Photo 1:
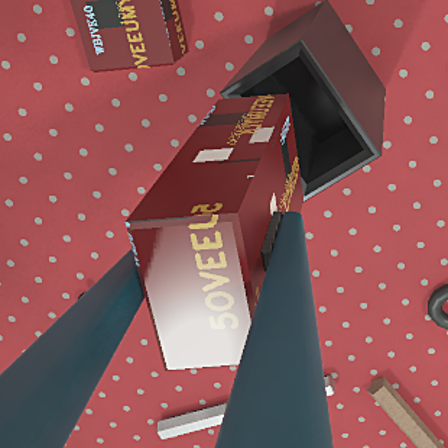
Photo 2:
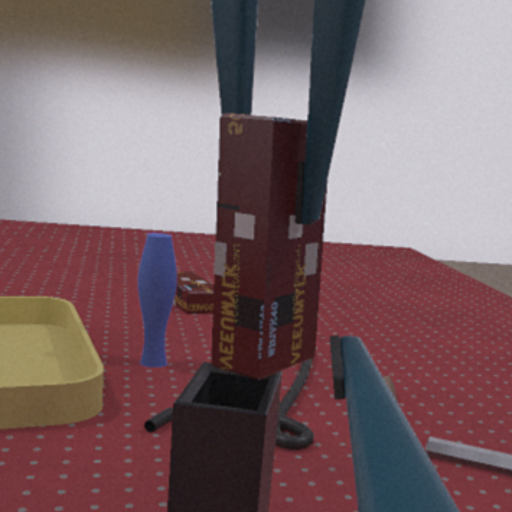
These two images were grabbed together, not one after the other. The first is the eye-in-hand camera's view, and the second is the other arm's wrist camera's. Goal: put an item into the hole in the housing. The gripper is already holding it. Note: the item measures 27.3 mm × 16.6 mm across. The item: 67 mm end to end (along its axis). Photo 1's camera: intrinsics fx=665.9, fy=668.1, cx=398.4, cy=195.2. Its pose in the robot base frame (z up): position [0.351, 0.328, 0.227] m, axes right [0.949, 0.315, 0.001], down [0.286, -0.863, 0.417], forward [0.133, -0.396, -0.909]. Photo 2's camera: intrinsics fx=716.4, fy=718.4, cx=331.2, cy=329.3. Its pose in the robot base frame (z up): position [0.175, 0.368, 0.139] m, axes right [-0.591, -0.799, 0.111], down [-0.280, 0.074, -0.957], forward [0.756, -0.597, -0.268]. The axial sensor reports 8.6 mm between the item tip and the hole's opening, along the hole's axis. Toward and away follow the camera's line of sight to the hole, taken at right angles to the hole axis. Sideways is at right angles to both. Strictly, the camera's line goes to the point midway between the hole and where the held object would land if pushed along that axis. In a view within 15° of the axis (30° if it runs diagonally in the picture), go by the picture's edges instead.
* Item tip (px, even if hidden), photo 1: (263, 149)
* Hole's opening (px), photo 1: (302, 125)
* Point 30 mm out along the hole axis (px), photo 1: (283, 170)
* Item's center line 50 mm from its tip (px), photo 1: (221, 246)
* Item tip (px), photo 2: (264, 363)
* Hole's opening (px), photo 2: (232, 385)
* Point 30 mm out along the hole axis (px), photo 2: (240, 284)
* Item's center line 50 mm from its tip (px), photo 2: (274, 184)
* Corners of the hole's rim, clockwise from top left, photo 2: (211, 365), (270, 372), (256, 407), (188, 399)
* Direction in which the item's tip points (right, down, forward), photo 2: [-0.08, 0.96, 0.26]
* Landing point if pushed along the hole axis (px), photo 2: (262, 391)
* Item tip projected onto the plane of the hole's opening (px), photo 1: (269, 137)
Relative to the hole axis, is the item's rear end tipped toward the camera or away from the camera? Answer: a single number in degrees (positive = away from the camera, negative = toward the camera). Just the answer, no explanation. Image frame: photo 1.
-1.5
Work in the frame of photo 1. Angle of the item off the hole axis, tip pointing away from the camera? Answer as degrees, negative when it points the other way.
1.5
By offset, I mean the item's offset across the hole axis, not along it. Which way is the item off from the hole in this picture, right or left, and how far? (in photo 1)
Left, 6.2 mm
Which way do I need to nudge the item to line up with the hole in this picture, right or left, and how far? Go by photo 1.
Right, 6.2 mm
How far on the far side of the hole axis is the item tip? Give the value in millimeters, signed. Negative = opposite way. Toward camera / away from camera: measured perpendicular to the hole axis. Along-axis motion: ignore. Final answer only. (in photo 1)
6.8
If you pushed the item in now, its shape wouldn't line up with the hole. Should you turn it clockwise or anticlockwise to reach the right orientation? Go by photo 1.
Turn it anticlockwise.
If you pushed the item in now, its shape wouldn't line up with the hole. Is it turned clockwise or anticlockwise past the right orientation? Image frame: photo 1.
It's turned clockwise past it.
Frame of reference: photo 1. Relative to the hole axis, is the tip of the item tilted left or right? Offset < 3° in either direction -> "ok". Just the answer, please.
ok
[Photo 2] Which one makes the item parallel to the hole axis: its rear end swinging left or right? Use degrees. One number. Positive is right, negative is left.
2.0
